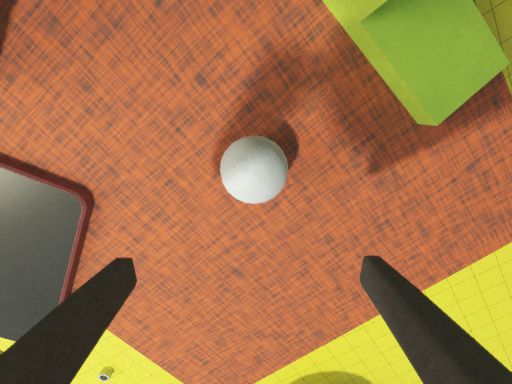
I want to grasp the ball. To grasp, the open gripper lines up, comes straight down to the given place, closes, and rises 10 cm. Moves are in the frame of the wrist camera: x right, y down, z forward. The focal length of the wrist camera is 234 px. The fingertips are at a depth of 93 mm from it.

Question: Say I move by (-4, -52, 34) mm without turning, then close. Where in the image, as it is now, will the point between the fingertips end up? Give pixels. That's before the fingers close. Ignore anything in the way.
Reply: (244, 153)

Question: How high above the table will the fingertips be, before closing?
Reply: 21 mm

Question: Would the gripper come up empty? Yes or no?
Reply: No
